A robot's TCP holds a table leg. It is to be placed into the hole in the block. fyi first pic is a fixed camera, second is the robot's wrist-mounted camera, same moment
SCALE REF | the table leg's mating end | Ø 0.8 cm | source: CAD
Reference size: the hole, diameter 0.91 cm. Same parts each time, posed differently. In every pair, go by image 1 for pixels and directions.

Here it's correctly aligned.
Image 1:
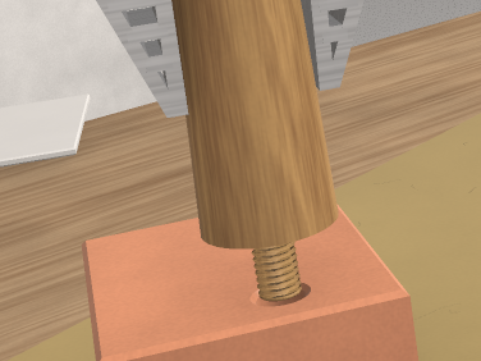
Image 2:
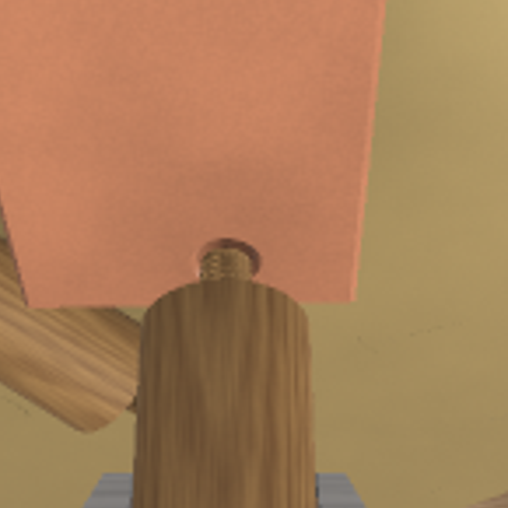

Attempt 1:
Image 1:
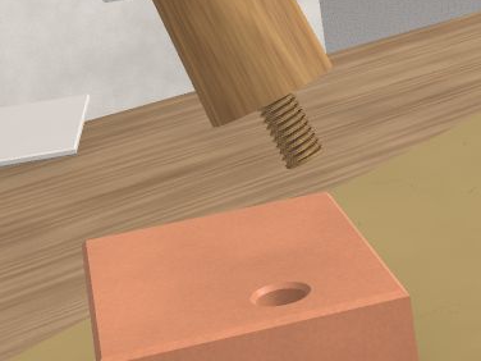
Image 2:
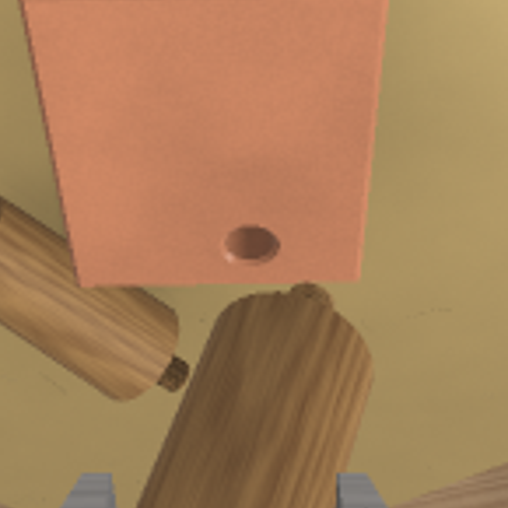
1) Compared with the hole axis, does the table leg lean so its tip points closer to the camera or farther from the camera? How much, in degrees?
closer, 8°
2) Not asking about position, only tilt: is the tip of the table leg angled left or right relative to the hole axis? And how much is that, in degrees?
right, 19°
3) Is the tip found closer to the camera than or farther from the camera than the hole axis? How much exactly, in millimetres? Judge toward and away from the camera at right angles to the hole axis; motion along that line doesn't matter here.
farther, 11 mm
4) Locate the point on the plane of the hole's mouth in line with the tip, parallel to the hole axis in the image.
(320, 265)
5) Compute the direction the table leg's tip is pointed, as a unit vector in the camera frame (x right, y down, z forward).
[0.45, 0.89, 0.10]

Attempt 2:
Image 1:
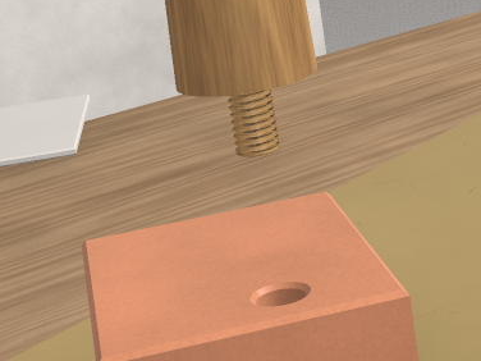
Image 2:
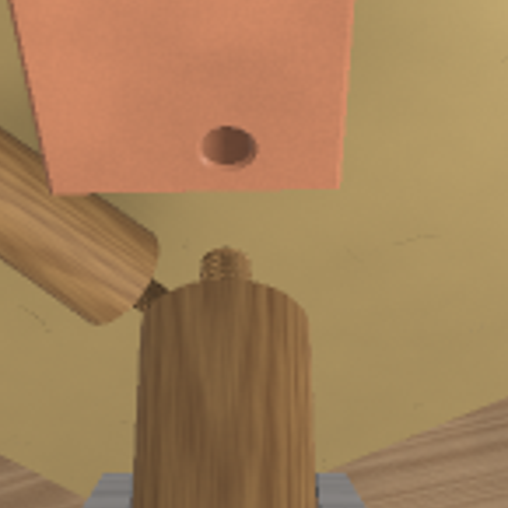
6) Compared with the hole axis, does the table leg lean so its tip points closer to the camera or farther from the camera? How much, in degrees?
0°
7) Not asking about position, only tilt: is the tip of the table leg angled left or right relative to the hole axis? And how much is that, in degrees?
0°
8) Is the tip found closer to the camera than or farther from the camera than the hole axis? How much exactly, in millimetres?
0 mm
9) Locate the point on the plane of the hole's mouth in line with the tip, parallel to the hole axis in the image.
(280, 293)
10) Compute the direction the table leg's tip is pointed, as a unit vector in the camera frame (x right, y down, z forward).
[0.12, 0.97, 0.21]
